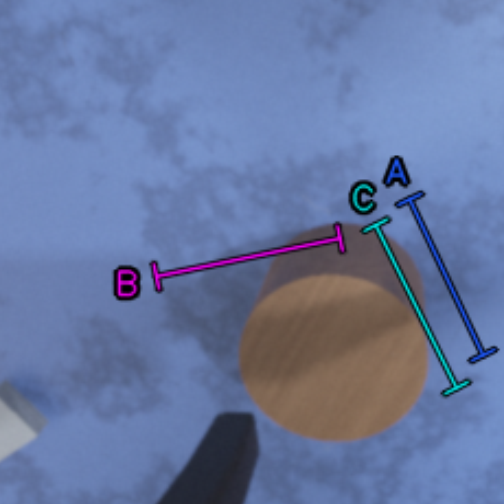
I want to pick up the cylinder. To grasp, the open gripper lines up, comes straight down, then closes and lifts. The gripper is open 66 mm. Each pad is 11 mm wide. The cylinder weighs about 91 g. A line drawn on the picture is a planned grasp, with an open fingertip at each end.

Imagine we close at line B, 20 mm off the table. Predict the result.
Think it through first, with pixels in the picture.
Open fingertips: [156, 276] and [339, 238]
Way in: a finger hits the cylinder at [361, 281].
Answer: A finger hits the cylinder on the way in.
